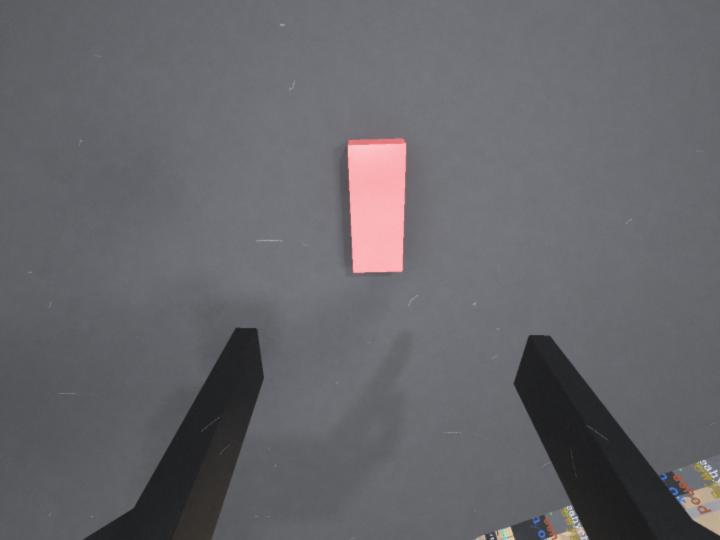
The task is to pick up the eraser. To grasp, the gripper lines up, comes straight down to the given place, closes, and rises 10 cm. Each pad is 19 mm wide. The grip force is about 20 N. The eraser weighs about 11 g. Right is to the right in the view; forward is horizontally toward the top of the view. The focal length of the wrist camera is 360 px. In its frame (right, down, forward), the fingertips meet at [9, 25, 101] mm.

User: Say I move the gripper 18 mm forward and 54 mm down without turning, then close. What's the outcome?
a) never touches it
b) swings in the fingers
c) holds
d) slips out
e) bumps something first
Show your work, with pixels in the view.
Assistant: Open fingertips: [288, 224] and [476, 229]
Their height above the table: 19 mm
Way in: clear.
Between the pads: nothing. They close 7 mm short of it.
Answer: a

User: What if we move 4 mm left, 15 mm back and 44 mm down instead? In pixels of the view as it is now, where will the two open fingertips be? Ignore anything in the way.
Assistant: [282, 308] and [461, 312]

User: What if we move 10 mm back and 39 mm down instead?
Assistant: [289, 305] and [476, 310]

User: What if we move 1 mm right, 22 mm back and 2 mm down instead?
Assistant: [276, 405] and [507, 410]
